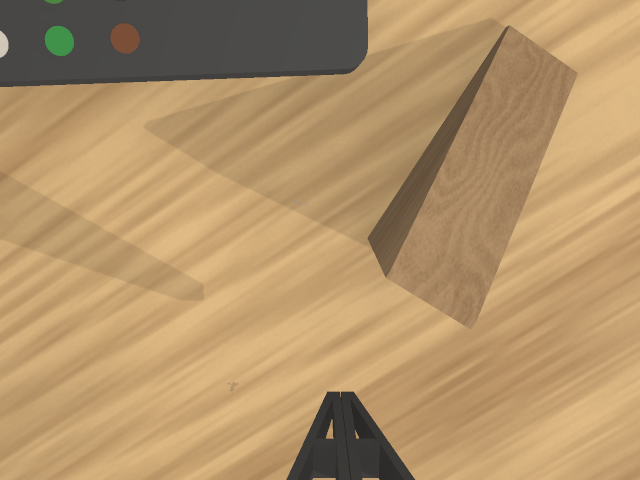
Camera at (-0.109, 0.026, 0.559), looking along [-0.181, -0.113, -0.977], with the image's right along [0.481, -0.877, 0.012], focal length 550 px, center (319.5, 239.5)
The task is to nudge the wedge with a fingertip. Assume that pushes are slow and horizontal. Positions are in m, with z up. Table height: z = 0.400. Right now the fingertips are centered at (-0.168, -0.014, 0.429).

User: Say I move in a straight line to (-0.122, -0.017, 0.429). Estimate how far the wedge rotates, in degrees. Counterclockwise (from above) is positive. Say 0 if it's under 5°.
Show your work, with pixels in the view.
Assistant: The push goes from (340, 400) to (440, 252).
In the view, it goes mostly up.
The center of mass is at (460, 194). Projected to the push's height, it's at (475, 202).
The push's line passes through the center of mass.
Pushing up, through the center of mass, slides it with almost no turn.
Answer: 0
